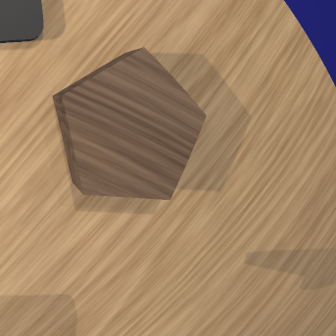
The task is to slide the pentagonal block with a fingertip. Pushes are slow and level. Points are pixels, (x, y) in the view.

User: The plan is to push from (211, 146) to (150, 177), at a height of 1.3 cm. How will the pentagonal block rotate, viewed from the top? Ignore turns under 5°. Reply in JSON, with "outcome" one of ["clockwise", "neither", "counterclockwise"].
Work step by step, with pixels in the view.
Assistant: In the view, it goes mostly left.
The center of mass is at (128, 128).
The push's line passes below the center of mass.
Pushing left, below the center of mass, turns it clockwise.
Answer: {"outcome": "clockwise"}
